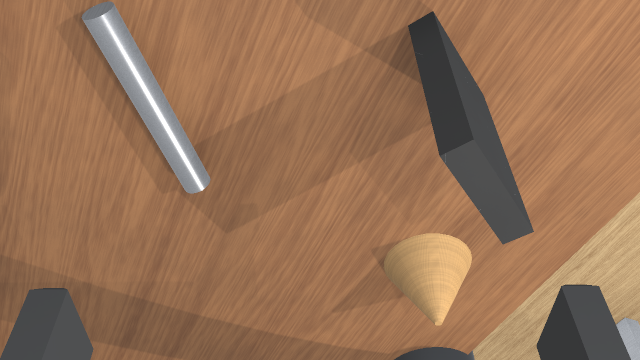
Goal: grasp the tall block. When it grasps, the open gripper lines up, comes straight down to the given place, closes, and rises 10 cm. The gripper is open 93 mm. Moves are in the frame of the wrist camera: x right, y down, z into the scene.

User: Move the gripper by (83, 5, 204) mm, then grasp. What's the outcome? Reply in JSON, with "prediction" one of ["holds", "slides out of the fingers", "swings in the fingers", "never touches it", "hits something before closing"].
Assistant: {"prediction": "never touches it"}

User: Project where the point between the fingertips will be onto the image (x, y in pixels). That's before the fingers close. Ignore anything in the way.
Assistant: (473, 239)

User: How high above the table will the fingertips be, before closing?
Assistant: 103 mm
